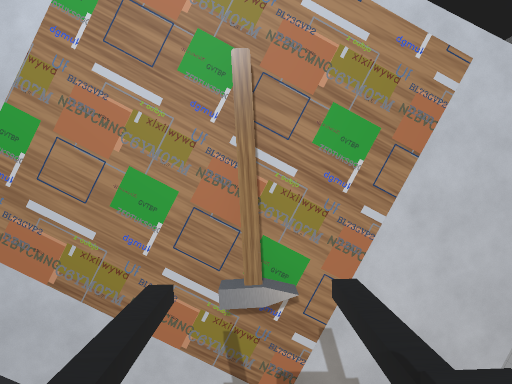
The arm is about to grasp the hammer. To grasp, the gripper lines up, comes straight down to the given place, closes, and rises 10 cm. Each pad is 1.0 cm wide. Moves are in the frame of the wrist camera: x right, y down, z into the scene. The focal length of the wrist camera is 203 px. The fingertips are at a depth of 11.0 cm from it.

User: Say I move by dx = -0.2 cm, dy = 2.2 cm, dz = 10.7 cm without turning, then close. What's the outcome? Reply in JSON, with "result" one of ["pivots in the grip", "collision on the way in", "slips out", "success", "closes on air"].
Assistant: {"result": "success"}

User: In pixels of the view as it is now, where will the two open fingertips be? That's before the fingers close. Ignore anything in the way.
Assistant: (212, 262) and (291, 260)

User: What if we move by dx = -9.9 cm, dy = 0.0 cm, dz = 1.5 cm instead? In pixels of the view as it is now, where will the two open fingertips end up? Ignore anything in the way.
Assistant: (23, 279) and (160, 275)

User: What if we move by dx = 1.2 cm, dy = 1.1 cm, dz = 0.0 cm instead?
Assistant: (197, 312) and (353, 307)
